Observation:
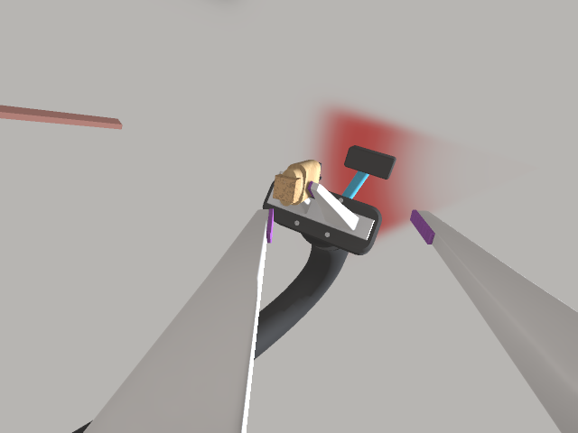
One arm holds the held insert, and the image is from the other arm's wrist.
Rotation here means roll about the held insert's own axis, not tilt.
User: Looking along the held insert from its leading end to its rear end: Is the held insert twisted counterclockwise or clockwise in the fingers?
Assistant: counterclockwise
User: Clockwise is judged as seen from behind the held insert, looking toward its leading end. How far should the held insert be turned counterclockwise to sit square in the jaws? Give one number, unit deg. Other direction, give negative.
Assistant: 6.5
